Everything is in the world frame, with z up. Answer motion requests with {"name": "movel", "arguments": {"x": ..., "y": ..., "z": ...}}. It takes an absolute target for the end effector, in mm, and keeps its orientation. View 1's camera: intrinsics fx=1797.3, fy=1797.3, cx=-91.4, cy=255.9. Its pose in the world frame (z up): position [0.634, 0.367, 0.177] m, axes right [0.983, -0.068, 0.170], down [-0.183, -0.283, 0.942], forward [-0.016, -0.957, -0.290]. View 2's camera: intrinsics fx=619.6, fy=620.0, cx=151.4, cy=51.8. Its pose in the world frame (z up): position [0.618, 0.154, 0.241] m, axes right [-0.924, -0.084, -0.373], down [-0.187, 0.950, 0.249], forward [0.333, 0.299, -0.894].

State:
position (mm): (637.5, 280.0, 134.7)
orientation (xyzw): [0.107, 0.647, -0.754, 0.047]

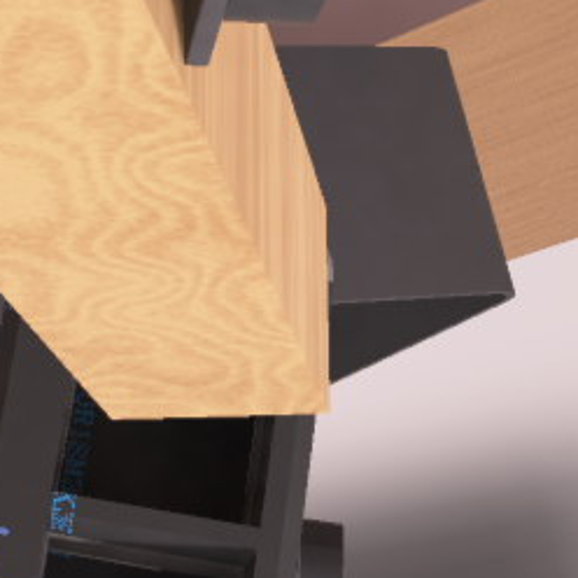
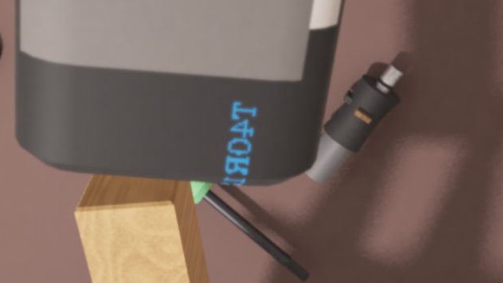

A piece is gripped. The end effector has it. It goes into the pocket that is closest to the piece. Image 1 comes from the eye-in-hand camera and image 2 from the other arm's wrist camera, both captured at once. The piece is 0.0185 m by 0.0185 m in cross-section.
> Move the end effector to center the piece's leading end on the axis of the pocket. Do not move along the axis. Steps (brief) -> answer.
Now at (637.5, 280.0, 134.7)
Move by (-2.7, 0.0, 1.1)
x: 637.5 - 2.7 = 634.8
y: 280.0 + 0.0 = 280.0
z: 134.7 + 1.1 = 135.8
Answer: {"name": "movel", "arguments": {"x": 634.8, "y": 280.0, "z": 135.8}}
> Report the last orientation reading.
[0.107, 0.647, -0.754, 0.047]
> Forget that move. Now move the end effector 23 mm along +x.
{"name": "movel", "arguments": {"x": 660.5, "y": 280.0, "z": 134.7}}
